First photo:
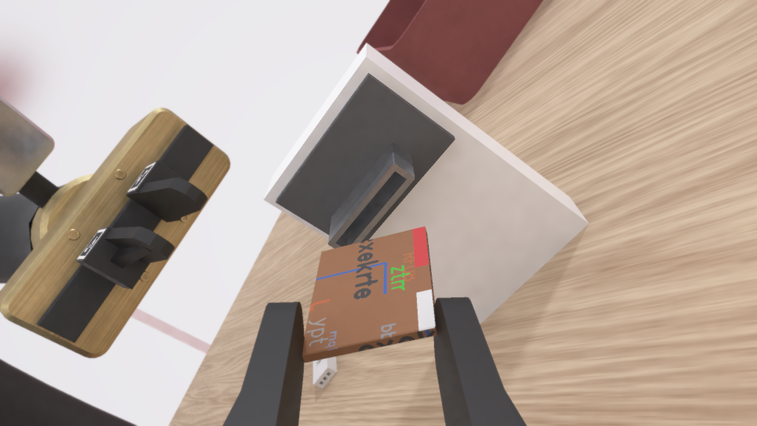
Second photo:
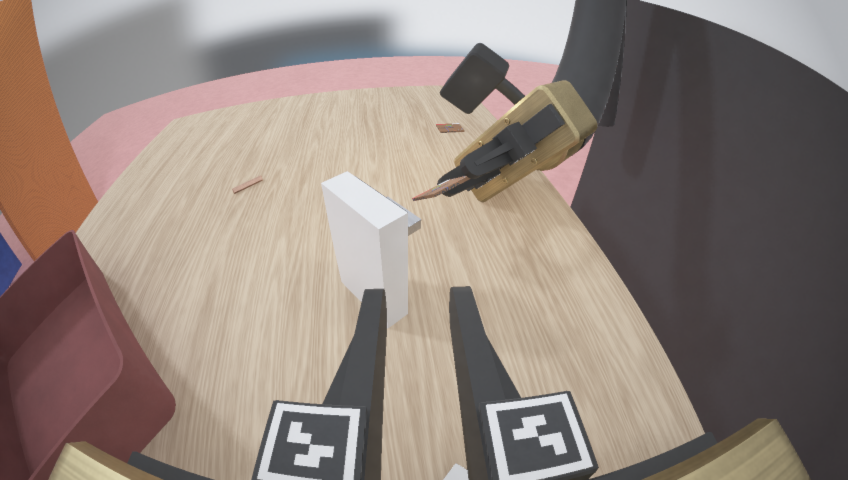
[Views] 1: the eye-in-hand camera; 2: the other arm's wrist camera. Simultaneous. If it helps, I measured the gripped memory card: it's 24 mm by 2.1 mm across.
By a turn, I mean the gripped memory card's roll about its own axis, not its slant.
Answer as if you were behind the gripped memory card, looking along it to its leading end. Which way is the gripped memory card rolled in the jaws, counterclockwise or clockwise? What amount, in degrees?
counterclockwise, 16.9 deg

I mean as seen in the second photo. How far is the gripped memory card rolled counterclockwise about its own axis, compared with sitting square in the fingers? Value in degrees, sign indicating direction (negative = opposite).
-16.9

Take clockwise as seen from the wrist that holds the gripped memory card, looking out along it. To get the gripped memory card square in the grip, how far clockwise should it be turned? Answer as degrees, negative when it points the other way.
16.9

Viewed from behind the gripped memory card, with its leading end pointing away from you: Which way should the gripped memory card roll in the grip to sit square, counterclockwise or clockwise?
clockwise
